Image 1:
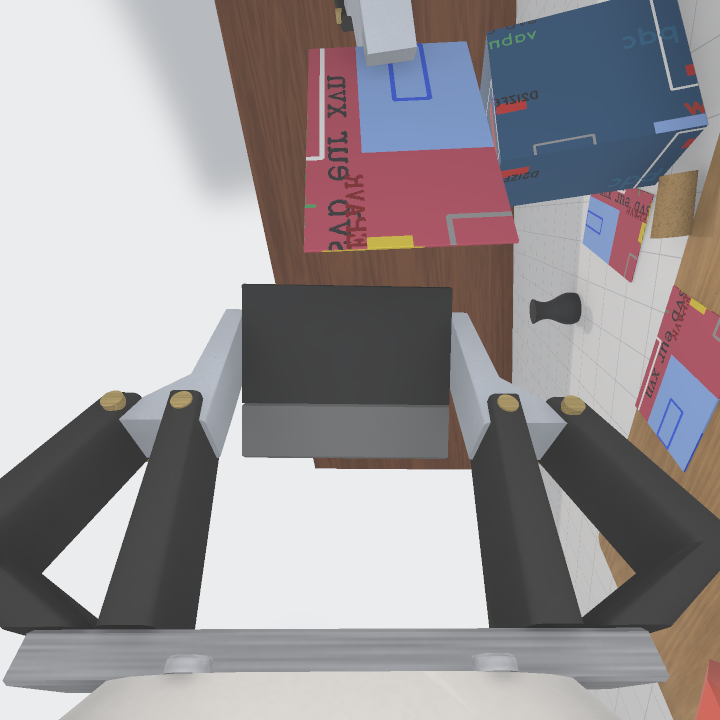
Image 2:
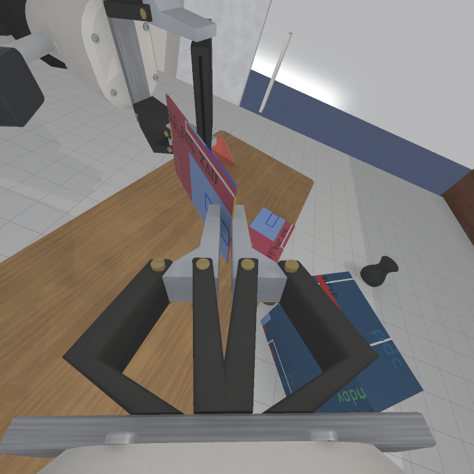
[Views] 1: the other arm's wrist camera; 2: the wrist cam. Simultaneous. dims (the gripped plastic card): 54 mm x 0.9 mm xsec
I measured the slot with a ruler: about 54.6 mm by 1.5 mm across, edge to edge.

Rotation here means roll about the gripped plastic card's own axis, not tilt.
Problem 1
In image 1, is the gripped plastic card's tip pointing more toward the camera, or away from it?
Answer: Toward
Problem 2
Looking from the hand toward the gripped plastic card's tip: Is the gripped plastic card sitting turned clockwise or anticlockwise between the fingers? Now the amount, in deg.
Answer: Clockwise, 3.2°
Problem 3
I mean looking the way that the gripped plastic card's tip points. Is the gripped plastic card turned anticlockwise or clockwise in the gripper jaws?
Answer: Clockwise
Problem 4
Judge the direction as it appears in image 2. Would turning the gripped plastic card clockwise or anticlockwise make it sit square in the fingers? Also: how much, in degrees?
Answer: Anticlockwise, 3.2°
